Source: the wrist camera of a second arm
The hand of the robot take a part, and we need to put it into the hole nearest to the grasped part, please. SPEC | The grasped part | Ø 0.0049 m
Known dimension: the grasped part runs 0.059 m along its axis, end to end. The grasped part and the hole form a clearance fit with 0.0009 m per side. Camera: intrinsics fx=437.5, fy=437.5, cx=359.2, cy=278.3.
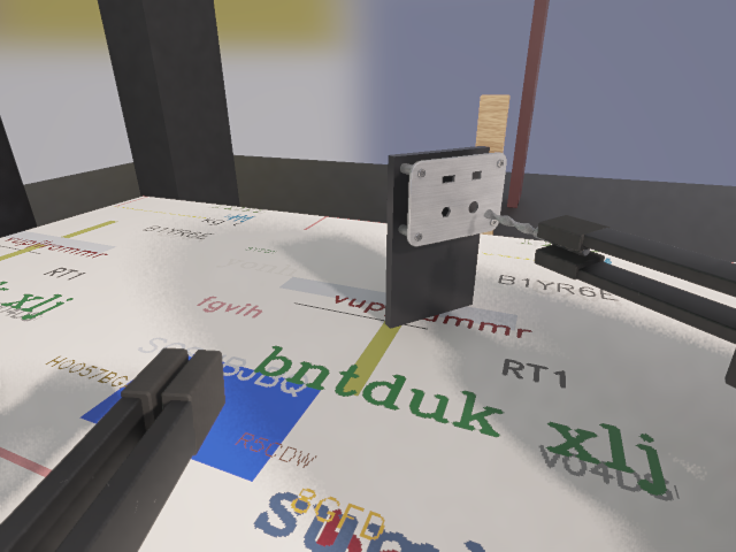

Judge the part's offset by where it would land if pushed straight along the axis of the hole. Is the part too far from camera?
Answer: Yes

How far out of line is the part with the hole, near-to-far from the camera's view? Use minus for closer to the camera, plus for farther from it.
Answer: +1.9 mm

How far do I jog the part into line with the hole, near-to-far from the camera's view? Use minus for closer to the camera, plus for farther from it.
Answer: -1.9 mm

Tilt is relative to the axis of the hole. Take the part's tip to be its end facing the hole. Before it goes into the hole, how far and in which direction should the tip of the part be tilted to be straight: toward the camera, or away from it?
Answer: 2° away from the camera

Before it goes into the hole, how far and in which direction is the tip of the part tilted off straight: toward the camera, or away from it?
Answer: 2° toward the camera

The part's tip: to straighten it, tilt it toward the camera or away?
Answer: Away, by 2°.
